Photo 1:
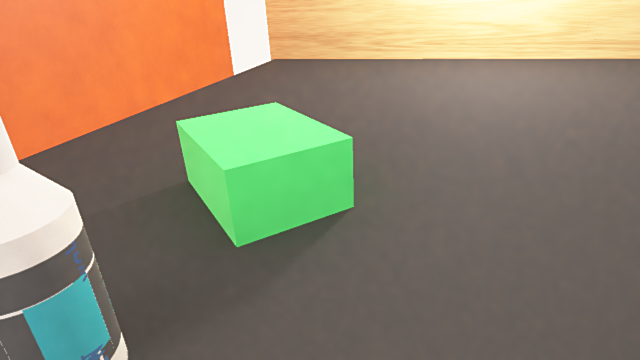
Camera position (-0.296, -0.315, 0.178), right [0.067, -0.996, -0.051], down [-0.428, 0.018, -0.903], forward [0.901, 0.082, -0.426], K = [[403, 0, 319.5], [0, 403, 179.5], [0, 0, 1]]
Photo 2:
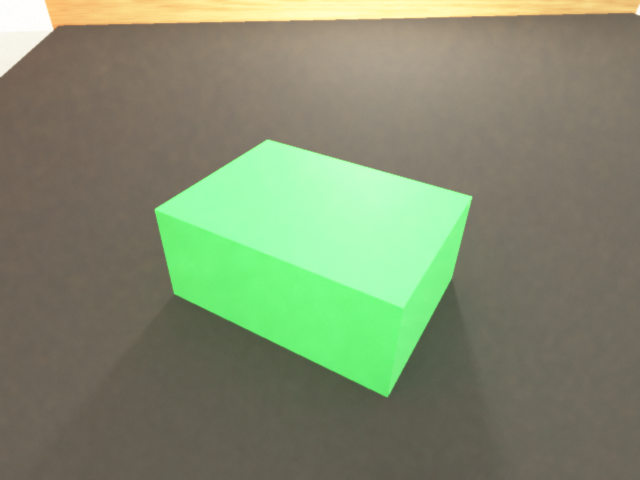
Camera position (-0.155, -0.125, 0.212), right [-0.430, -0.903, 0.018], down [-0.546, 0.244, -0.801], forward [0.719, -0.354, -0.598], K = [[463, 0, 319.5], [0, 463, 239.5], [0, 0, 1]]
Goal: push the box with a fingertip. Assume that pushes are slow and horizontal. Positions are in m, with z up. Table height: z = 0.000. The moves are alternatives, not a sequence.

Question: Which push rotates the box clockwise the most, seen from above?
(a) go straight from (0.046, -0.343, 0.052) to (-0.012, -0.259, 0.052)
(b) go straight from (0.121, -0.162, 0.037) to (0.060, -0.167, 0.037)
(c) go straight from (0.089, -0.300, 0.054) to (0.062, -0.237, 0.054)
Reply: (a)

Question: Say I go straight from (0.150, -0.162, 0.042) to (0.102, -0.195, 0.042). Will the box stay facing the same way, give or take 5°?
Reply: Yes.
